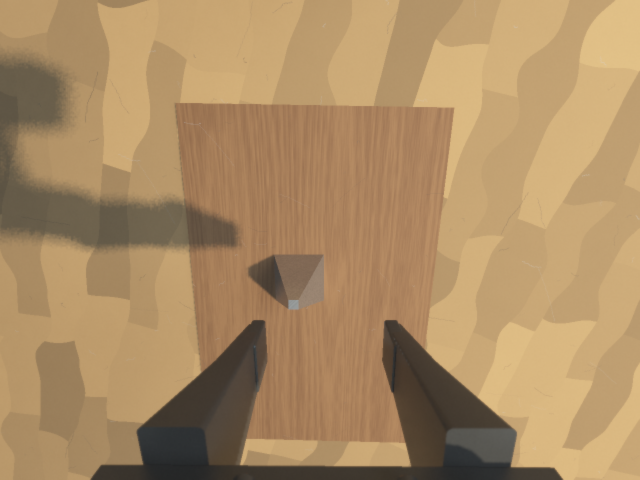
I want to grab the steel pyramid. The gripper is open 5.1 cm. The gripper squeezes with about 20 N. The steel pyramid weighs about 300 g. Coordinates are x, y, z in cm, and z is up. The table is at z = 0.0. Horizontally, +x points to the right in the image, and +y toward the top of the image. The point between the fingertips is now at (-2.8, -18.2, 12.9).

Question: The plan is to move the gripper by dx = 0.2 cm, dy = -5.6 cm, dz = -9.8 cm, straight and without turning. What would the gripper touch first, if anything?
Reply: Nothing
